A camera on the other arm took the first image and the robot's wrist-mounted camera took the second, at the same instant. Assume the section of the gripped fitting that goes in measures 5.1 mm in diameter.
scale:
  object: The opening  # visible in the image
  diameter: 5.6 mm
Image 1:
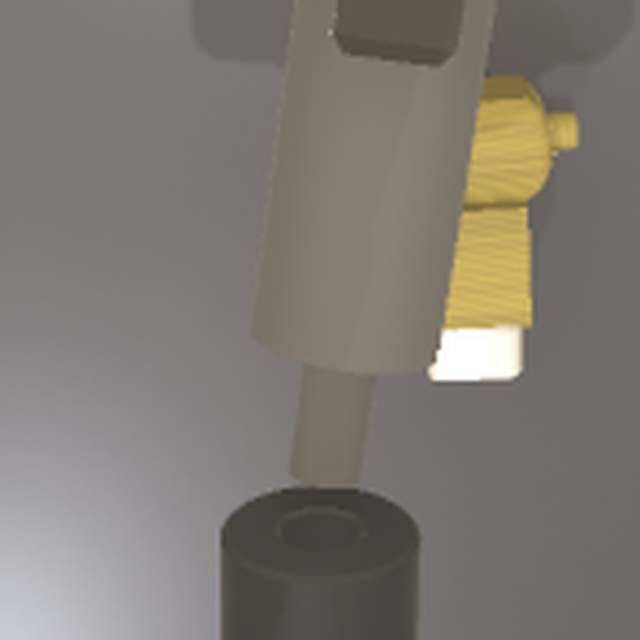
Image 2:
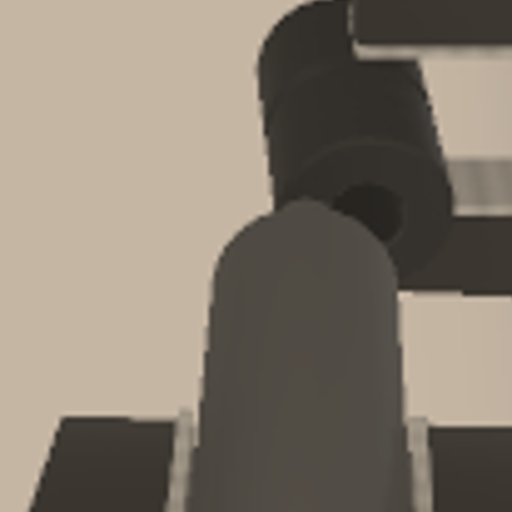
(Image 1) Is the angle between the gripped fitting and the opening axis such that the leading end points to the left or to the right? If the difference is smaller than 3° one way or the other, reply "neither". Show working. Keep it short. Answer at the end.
Leading end at (324, 475)
20 mm back along its center line: (366, 193)
If it were straight, that would be at (327, 198)
The difference has a component of 40.0 px to the right
At about 15.24 px/mm, that's 40.0 / 15.24 = 2.6 mm
Its back end leans asin(2.6 / 20) = 7° that way, so its leading end points to the left
Final answer: left

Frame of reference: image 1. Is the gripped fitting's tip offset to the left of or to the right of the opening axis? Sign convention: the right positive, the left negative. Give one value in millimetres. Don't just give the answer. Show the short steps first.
Leading end at (324, 475), opening at (320, 528)
Gap along the axis ≈ 1.6 mm
Pushed straight in, it lands at (324, 496)
Its miss has a component of 3.6 px to the right
Scale that way ≈ 14.82 px/mm
Offset = 3.6 / 14.82 = 0.2 mm
Final answer: 0.2

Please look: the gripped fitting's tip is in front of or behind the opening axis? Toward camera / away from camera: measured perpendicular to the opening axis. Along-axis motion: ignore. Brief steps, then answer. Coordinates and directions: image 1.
Image 1: leading end at (324, 475), opening at (320, 528)
Image 2: leading end at (306, 229), opening at (366, 218)
Let g be the gap along the axis, d the offset away from image 1's camera, and s the offset to the right in image 1
s ≈ 0.2 mm
In image 1 it looks 3.6 mm out along the axis: 0.88 g + 0.47 d = 3.6
In image 2 it looks -4.5 mm across the axis (right is positive): -0.98 d + 0.18 s = -4.5
Solving: g = 1.6 mm, d = 4.6 mm
Final answer: behind

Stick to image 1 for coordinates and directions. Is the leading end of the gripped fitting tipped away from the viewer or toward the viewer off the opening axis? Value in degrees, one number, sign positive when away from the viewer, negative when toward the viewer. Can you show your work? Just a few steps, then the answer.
If it were straight, the gripped fitting would be seen about 63° from end-on
It's seen about 69° from end-on
Its back end leans 69 - 63 = 6° away from the viewer, so its leading end points toward the viewer
Final answer: -6
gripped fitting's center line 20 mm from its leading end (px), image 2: (303, 367)
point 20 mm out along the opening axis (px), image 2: (399, 387)
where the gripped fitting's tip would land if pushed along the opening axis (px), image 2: (304, 217)

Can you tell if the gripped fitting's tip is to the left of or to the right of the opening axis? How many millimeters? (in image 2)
4.5 mm left

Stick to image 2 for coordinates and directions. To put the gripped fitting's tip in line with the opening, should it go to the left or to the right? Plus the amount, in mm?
4.5 mm right

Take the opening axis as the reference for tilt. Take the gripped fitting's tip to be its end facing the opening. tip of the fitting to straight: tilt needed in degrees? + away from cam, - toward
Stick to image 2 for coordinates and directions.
-8°
